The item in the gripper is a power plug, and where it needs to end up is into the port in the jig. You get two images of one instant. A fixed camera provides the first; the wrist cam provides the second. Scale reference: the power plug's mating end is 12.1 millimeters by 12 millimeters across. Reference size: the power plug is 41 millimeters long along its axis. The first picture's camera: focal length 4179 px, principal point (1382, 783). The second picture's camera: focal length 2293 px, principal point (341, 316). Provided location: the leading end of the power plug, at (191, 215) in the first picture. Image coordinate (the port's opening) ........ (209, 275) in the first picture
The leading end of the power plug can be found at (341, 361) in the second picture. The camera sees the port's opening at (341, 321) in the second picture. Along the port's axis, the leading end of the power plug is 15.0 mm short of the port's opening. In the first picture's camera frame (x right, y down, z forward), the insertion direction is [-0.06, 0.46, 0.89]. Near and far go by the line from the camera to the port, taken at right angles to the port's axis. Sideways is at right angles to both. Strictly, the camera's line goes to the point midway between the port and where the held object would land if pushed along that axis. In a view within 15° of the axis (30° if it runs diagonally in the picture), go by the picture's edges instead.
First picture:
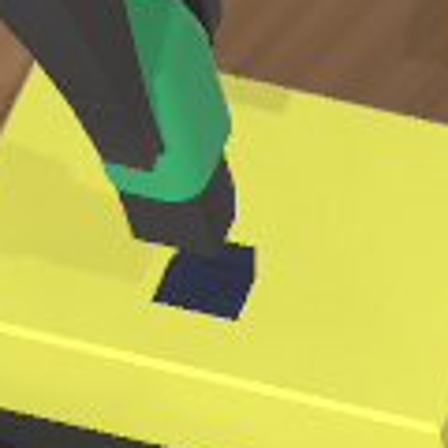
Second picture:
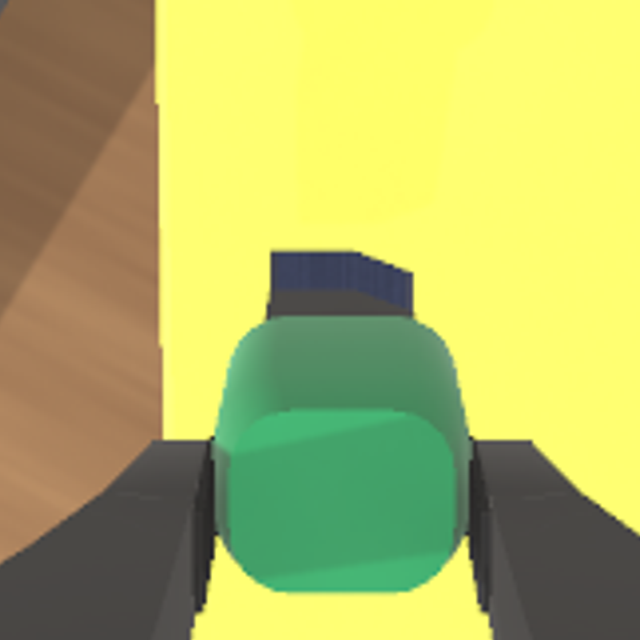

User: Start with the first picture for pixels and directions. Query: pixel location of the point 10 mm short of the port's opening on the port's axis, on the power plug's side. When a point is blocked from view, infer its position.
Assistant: (196, 235)

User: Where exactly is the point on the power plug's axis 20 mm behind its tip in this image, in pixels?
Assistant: (163, 129)

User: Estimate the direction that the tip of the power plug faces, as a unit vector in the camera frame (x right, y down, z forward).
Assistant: [-0.06, 0.46, 0.89]

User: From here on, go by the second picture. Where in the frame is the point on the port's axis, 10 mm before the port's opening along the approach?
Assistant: (341, 346)

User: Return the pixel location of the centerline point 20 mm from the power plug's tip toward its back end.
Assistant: (341, 422)

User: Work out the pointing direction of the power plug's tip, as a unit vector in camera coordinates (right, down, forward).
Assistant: [0.00, -0.21, 0.98]

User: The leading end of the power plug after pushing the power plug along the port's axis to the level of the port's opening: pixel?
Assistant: (341, 323)

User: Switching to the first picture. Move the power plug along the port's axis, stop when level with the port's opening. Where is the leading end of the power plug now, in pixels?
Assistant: (210, 275)
